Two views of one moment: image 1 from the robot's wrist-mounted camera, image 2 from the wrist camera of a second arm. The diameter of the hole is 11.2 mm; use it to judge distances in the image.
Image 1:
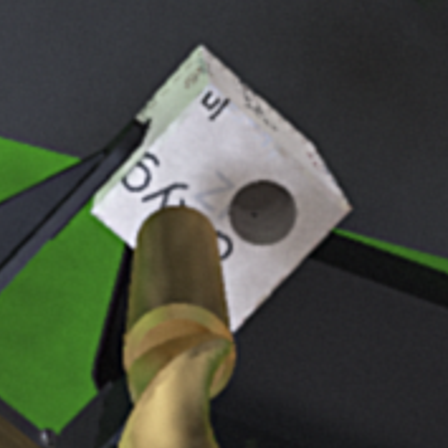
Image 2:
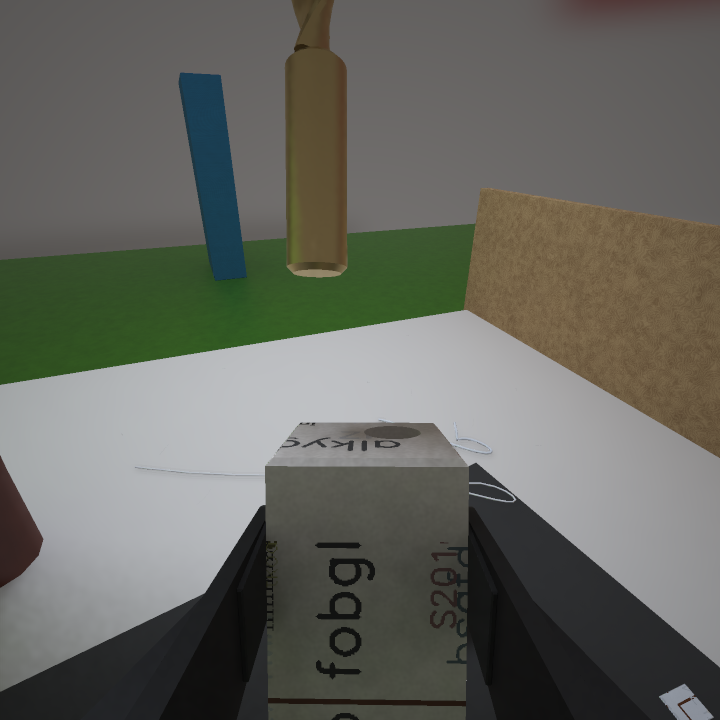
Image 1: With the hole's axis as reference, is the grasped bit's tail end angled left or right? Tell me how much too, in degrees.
0 degrees

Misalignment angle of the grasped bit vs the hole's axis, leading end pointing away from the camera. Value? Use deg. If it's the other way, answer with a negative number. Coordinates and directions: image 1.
0

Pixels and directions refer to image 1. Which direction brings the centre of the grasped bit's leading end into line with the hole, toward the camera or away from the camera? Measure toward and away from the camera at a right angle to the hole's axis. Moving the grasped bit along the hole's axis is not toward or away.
Away

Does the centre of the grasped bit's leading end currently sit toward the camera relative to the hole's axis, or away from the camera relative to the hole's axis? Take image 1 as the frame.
Toward
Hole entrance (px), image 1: (262, 213)
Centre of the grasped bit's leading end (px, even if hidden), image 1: (176, 241)
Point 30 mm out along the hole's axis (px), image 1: (283, 278)
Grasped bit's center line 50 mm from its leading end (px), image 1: (181, 429)
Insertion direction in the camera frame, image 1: [-0.02, -0.20, 0.98]
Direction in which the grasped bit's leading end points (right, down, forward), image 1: [-0.02, -0.20, 0.98]
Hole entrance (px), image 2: (392, 432)
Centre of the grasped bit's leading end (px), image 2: (317, 273)
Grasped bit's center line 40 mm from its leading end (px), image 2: (315, 43)
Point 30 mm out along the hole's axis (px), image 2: (392, 279)
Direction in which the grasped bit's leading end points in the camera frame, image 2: [0.00, 1.00, 0.05]
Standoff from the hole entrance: 30.2 mm
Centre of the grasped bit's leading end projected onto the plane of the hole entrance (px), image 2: (318, 438)
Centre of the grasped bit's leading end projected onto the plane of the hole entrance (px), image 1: (175, 182)
